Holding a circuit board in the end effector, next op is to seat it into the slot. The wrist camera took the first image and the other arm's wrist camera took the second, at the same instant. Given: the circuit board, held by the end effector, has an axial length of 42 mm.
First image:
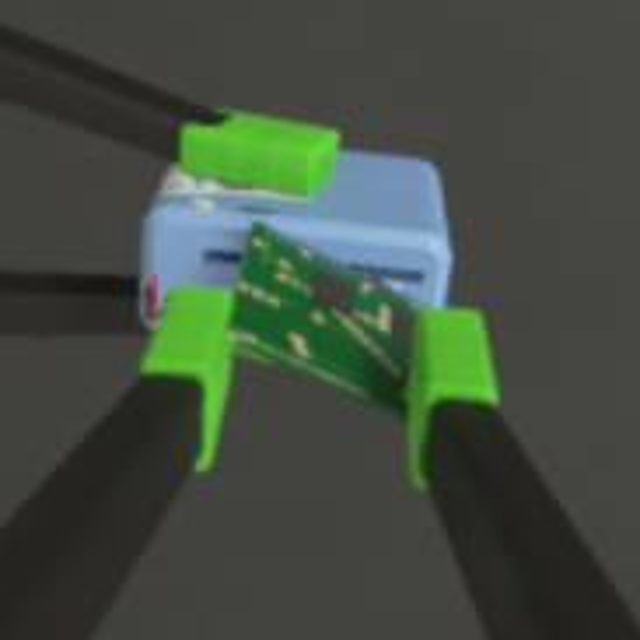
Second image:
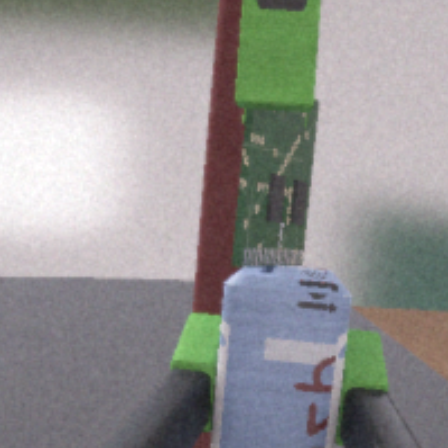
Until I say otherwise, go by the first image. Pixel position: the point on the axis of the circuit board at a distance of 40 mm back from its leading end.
(346, 384)
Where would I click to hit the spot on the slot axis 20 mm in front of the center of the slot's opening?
(307, 317)
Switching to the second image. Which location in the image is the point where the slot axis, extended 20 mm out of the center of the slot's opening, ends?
(277, 177)
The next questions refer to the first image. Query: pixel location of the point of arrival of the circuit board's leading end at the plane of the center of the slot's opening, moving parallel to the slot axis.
(350, 270)
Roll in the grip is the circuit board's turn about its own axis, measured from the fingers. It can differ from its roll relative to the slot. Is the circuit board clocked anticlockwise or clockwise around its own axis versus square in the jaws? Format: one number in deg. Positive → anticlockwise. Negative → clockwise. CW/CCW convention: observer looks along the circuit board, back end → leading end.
-22.9
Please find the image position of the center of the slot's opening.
(313, 266)
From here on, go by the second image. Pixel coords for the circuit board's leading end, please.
(270, 266)
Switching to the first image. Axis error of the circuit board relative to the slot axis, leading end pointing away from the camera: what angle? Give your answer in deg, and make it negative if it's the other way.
0.0
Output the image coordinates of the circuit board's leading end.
(350, 270)
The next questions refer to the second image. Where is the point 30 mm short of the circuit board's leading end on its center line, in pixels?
(283, 135)
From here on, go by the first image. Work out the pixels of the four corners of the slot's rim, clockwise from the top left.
(202, 248), (424, 272), (423, 284), (202, 260)
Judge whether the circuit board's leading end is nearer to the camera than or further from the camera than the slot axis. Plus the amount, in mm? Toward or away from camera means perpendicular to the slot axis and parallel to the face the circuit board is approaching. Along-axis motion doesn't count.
0 mm
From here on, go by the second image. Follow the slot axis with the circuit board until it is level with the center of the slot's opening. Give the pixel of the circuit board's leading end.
(270, 266)
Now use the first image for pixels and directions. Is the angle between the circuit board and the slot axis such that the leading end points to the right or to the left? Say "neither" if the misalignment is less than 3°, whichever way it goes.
neither
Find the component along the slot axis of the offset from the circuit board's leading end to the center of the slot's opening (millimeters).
0 mm
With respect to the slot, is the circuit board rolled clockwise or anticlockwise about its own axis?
Clockwise
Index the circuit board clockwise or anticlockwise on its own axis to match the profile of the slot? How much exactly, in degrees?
Anticlockwise, 21.6°
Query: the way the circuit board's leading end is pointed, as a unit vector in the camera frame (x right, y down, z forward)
[0.02, -0.51, 0.86]
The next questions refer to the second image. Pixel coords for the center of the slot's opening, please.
(268, 268)
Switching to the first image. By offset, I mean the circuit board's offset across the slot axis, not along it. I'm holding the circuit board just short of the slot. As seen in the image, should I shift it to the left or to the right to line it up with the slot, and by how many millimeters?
To the left, 6 mm
